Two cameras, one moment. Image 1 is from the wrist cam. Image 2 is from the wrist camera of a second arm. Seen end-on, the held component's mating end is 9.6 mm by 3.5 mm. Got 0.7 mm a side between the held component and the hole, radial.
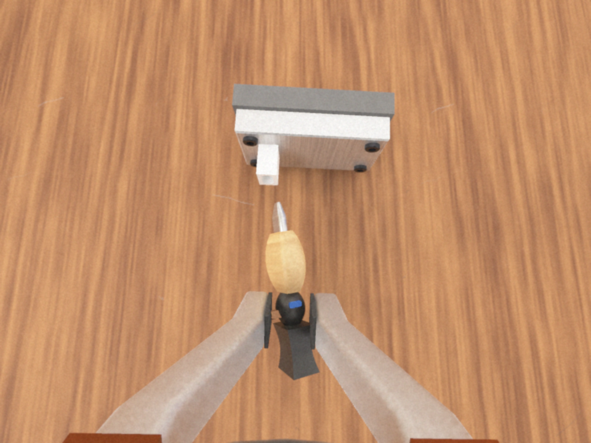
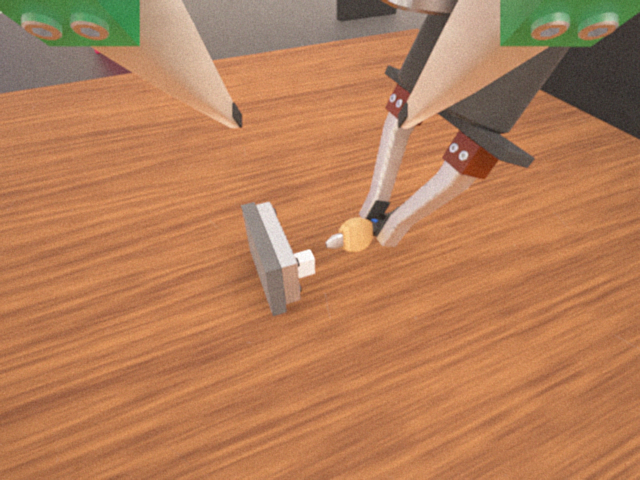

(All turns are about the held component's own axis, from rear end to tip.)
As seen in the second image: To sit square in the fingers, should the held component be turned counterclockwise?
No
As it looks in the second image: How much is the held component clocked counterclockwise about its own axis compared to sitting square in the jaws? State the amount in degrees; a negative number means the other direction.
22.3
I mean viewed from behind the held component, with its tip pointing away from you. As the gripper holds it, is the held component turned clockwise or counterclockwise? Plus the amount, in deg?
Clockwise, 22.3°
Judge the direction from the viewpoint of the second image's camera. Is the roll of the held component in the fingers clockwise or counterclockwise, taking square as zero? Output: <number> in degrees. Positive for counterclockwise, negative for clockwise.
22.3
